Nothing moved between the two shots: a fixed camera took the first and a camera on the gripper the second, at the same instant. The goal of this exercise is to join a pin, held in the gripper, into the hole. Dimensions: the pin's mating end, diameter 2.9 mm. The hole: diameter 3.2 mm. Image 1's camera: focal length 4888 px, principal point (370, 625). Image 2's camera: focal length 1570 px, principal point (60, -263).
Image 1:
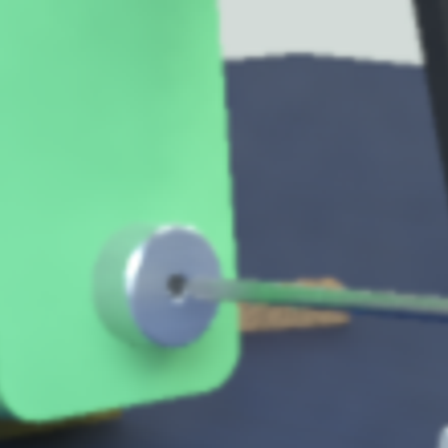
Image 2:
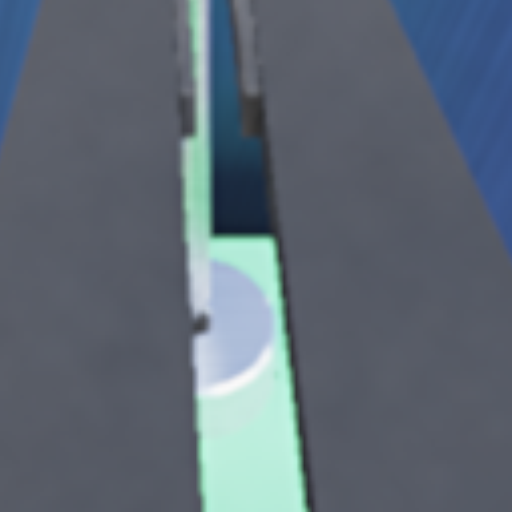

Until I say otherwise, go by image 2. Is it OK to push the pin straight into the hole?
Yes. It's lined up and straight, so slide it straight in.
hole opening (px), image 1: (177, 286)
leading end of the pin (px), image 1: (178, 285)
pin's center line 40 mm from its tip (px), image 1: (390, 305)
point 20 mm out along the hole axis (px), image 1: (280, 296)
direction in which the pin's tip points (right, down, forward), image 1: [-0.66, -0.11, 0.74]
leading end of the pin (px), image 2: (195, 320)
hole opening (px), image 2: (195, 320)
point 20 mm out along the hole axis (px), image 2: (194, 183)
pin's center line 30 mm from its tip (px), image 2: (193, 106)
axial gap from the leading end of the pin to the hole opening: 0 mm
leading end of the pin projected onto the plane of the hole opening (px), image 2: (195, 321)
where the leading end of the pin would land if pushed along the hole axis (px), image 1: (177, 285)
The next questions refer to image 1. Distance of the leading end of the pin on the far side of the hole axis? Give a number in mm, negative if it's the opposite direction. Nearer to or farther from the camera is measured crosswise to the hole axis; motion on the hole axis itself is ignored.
0
